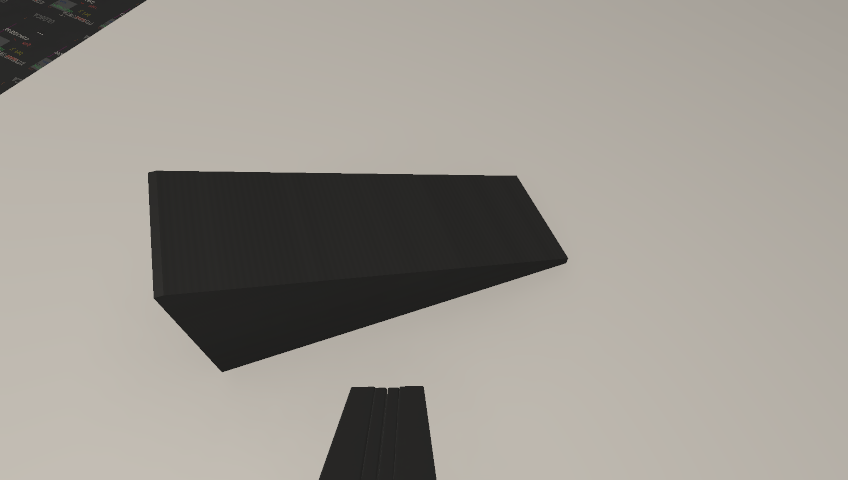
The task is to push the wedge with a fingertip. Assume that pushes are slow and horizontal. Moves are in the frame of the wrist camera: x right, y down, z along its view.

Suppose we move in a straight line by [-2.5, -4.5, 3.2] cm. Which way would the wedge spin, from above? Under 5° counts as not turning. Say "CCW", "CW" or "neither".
CW

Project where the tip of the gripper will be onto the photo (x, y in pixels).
[307, 227]
